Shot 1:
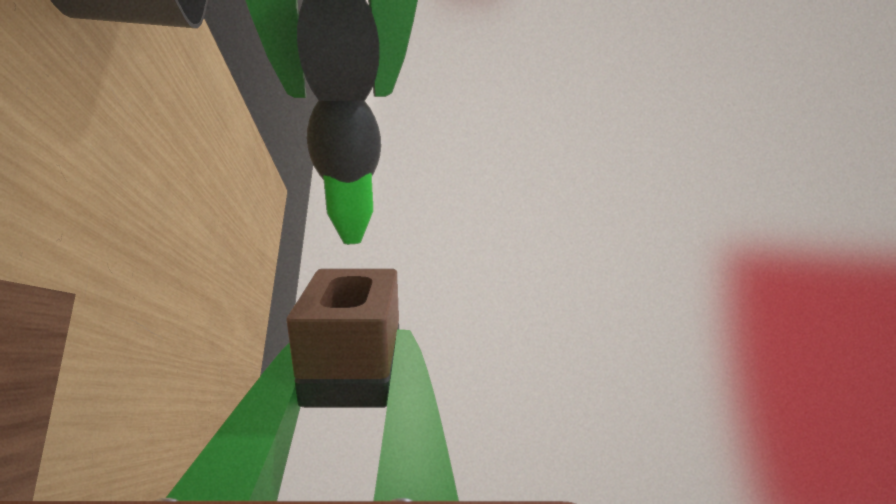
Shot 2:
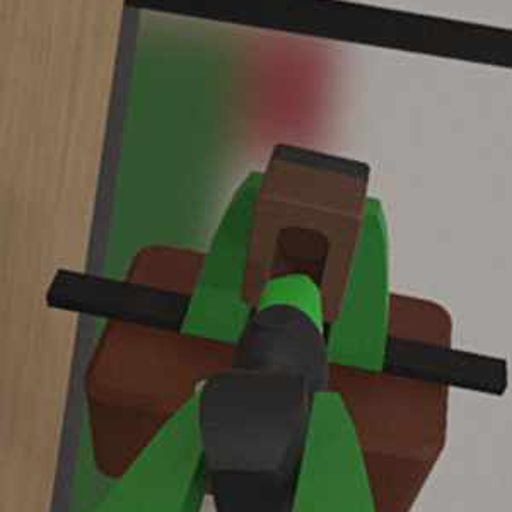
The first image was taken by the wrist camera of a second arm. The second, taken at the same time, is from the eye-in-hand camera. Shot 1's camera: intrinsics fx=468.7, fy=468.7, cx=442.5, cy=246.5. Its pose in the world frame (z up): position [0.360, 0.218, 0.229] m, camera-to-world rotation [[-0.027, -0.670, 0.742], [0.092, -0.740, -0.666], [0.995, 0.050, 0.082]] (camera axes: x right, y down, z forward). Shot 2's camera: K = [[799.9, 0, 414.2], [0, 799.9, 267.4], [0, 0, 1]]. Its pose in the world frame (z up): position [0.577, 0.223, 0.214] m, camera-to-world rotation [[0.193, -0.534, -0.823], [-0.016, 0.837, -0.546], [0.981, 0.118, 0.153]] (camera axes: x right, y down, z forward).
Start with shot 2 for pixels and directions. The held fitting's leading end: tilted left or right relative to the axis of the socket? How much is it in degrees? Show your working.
Leading end at (299, 289)
50 mm back along its center line: (251, 500)
If it were straight, that would be at (251, 499)
The difference has a component of 0.5 px left
At about 7.16 px/mm, that's 0.5 / 7.16 = 0.1 mm
Its back end leans asin(0.1 / 50) = 0° that way
So: 0 deg
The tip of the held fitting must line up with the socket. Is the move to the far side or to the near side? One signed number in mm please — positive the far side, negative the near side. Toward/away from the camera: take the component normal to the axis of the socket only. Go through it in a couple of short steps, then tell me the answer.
Shot 2: leading end at (299, 289), socket at (299, 262)
Shot 1: leading end at (351, 239), socket at (347, 290)
Let g be the gap along the axis, d the offset away from shot 2's camera, and s the offset to the right in shot 2
s ≈ 1.3 mm
In shot 2 it looks 4.9 mm out along the axis: 0.58 g + 0.81 d - 0.01 s = 4.9
In shot 1 it looks 12.0 mm out along the axis: 0.9 g - 0.42 d - 0.1 s = 12.0
Solving: g = 12.2 mm, d = -2.7 mm
So: +2.7
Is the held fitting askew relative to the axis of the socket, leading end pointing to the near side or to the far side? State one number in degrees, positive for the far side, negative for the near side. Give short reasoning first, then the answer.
If it were straight, the held fitting would be seen about 37° from end-on
It's seen about 38° from end-on
Its back end leans 38 - 37 = 1° to the far side, so its leading end points to the near side
So: -1
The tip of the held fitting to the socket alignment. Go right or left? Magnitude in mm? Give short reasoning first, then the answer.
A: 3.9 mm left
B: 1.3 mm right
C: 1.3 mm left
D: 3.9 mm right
Leading end at (299, 289), socket at (299, 262)
Gap along the axis ≈ 12.2 mm
Pushed straight in, it lands at (307, 253)
Its miss has a component of 6.6 px right
Scale that way ≈ 4.91 px/mm
Offset = 6.6 / 4.91 = 1.3 mm
So: C
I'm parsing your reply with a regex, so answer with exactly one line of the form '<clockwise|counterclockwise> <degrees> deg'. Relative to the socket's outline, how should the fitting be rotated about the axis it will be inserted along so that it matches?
clockwise 13 deg
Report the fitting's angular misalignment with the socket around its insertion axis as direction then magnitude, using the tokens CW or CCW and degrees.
CCW 13
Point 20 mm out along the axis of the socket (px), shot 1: (341, 210)
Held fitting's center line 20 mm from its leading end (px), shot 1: (345, 154)
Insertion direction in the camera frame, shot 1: [0.00, 0.94, 0.35]
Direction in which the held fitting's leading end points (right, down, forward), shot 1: [0.00, 0.94, 0.35]
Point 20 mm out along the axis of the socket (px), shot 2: (284, 323)
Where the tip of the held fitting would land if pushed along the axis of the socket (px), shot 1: (355, 286)
